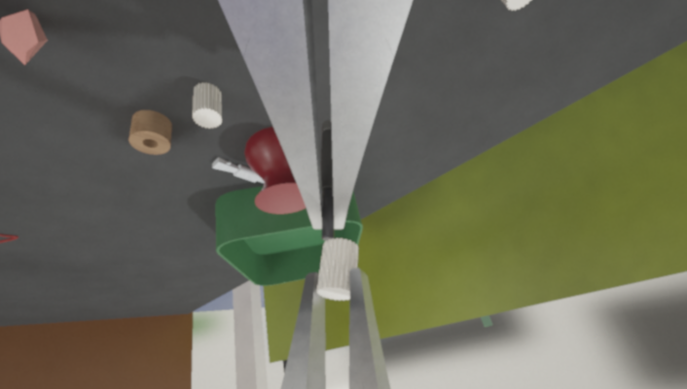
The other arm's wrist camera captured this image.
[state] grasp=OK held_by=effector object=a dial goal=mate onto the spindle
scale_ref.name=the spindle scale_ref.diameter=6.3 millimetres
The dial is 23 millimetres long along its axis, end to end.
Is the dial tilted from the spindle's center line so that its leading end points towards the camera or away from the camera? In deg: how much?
7 deg away
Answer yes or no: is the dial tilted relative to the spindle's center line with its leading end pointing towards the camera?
No
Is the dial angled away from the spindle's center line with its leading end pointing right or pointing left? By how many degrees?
6 deg right
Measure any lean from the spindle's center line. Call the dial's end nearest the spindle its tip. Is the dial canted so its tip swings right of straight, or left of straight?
Right
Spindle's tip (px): x=327, y=239
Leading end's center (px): x=340, y=246
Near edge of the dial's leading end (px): x=341, y=239
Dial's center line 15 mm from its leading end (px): x=337, y=276
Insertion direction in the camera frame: [0.00, -0.89, 0.45]
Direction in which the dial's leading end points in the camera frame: [0.10, -0.82, 0.56]
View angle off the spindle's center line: 69 deg
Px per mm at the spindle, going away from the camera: 0.7
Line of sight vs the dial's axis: 63 deg
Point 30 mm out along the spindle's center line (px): x=326, y=303
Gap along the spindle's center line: 3.5 mm
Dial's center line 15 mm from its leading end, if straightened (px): x=340, y=277
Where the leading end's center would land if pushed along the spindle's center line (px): x=340, y=240
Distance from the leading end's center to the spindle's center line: 6.5 mm
